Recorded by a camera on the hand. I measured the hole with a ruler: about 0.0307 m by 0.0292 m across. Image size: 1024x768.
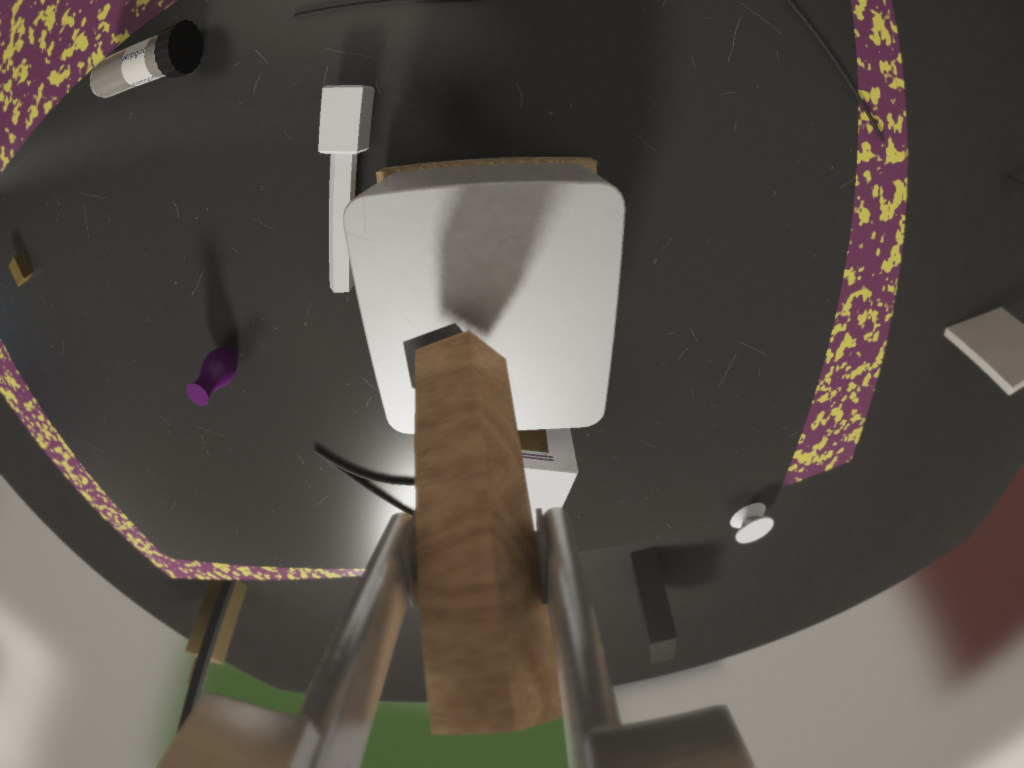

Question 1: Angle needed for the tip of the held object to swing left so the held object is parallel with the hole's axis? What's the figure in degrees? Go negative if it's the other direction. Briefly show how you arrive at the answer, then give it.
Tip at [458, 364]
50 mm back along its center line: [471, 522]
If it were straight, that would be at [442, 495]
The difference has a component of 34.9 px right
At about 4.47 px/mm, that's 34.9 / 4.47 = 7.8 mm
Its back end leans asin(7.8 / 50) = 9° that way, so its tip points left
=> -9

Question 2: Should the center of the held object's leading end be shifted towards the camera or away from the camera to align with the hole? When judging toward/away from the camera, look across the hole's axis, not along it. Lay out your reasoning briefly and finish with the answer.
Tip at [458, 364], hole at [444, 364]
Gap along the axis ≈ 12.1 mm
Pushed straight in, it lands at [461, 343]
Its miss has a component of 22.6 px towards the camera
Scale that way ≈ 2.56 px/mm
Offset = 22.6 / 2.56 = 8.8 mm
=> Away

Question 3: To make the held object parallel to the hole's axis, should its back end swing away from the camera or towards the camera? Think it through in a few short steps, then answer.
Tip at [458, 364]
50 mm back along its center line: [471, 522]
If it were straight, that would be at [442, 495]
The difference has a component of 30.6 px away from the camera
At about 2.66 px/mm, that's 30.6 / 2.66 = 11.5 mm
Its back end leans asin(11.5 / 50) = 13° that way, so its tip points towards the camera
=> Towards
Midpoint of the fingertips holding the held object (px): [479, 539]
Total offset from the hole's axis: 9.9 mm
